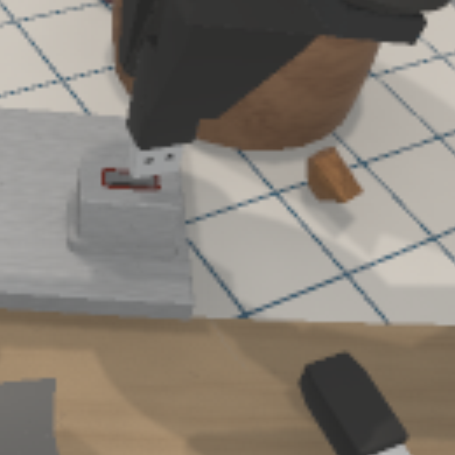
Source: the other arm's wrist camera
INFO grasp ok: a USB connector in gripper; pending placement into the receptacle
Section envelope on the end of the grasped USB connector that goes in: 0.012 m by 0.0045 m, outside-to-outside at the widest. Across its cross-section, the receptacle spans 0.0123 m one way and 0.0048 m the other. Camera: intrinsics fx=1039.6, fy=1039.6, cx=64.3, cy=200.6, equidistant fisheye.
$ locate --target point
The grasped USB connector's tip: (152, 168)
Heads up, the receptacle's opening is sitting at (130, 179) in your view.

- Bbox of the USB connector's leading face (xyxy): [126, 158, 178, 179]
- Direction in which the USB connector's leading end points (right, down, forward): [-0.09, 0.67, 0.74]
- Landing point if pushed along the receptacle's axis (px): (149, 185)
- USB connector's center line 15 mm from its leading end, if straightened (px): (161, 121)
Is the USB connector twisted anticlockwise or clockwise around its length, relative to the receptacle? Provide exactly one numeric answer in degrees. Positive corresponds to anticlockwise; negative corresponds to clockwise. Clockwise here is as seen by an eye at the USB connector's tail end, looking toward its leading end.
19
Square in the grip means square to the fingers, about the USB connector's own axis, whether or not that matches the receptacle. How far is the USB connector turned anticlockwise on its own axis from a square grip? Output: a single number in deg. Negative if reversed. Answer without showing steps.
0
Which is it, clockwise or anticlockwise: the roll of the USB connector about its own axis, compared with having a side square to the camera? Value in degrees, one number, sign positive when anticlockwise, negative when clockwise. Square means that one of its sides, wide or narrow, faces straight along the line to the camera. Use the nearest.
30
